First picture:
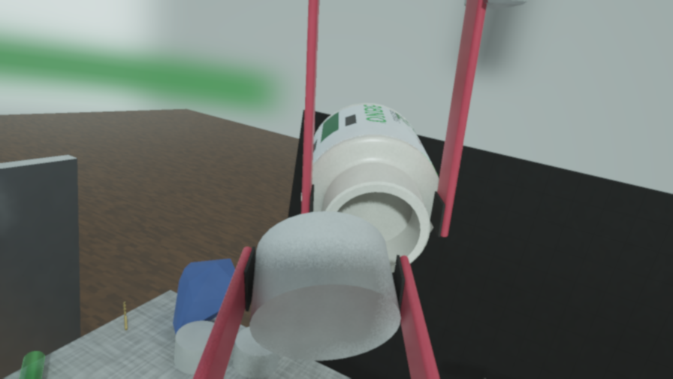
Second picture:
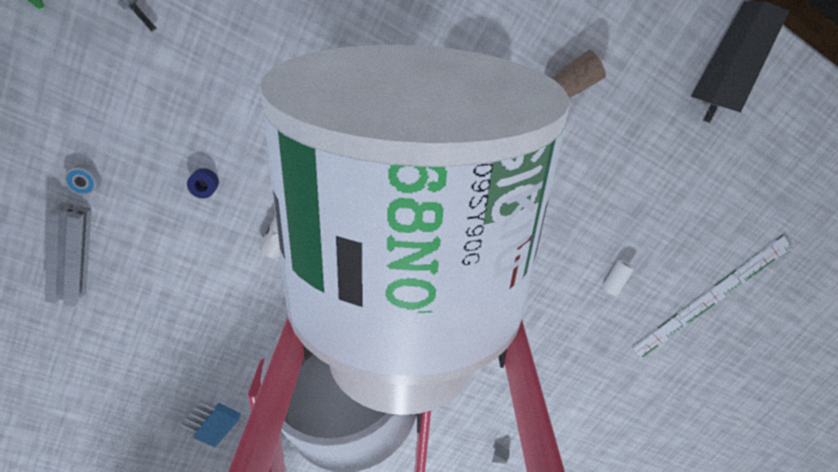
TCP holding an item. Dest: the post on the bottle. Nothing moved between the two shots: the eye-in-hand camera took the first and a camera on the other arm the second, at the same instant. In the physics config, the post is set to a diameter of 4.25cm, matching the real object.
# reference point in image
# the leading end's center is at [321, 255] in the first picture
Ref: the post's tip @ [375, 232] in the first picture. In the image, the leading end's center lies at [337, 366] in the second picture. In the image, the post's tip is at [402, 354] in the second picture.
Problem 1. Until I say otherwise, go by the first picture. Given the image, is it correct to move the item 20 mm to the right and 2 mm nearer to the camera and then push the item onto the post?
No. Swing the item's rear end 4.0° to the left and 17.9° nearer to the camera, pivoting on its leading end. Then make that move, and guide it straight on.
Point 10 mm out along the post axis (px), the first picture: [377, 246]
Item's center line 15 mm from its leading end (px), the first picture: [324, 291]
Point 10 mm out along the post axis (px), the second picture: [401, 377]
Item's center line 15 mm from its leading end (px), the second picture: [345, 385]
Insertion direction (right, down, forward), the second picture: [0.05, -0.83, -0.55]
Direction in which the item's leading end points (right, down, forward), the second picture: [-0.05, -0.63, -0.78]
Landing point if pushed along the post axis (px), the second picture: [336, 340]
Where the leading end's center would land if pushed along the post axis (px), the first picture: [323, 239]

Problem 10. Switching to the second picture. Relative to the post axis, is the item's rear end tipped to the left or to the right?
Right

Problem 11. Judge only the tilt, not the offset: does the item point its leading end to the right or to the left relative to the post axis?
Left
